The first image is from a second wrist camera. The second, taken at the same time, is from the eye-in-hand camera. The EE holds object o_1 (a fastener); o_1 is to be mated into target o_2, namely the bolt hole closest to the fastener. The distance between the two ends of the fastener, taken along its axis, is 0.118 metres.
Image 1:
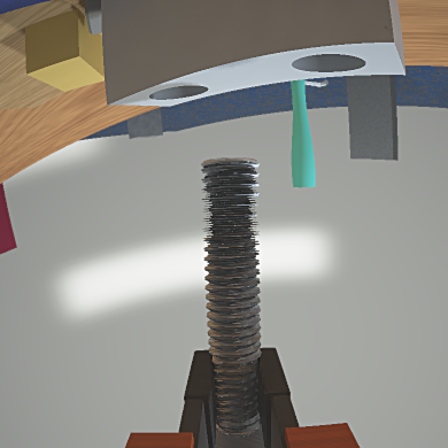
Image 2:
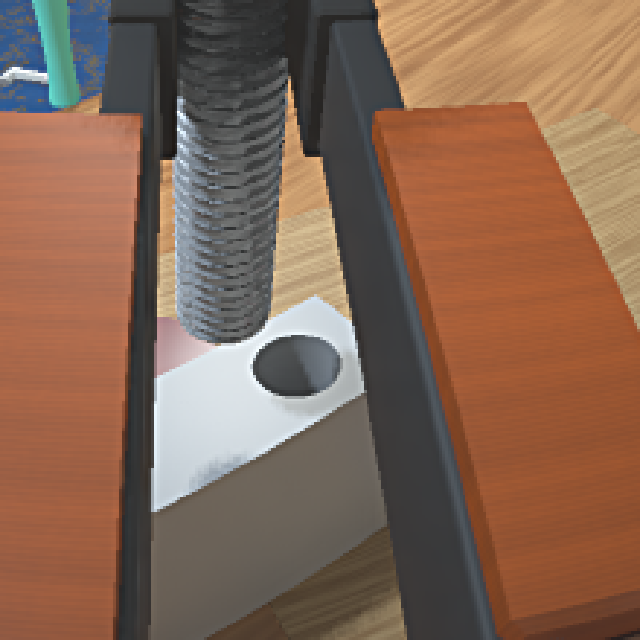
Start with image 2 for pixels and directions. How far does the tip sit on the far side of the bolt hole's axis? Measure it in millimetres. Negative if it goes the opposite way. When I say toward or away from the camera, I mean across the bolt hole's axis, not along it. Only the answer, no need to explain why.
-8.9
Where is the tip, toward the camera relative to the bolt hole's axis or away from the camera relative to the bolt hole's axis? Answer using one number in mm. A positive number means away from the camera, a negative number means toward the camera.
-8.9
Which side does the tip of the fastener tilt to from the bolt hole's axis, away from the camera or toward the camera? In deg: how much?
9° away
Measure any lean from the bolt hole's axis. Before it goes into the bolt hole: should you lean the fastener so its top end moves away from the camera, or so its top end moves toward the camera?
away
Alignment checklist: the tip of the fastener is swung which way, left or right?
left
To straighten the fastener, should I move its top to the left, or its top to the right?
Top to the left
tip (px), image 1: (230, 161)
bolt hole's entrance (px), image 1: (178, 92)
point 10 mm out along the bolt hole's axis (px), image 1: (181, 118)
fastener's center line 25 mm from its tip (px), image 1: (231, 233)
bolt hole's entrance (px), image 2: (297, 365)
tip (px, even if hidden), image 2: (223, 310)
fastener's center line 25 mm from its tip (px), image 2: (225, 230)
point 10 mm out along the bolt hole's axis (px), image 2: (296, 336)
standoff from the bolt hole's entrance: 28.3 mm
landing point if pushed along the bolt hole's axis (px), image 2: (231, 396)
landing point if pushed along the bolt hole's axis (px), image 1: (222, 82)
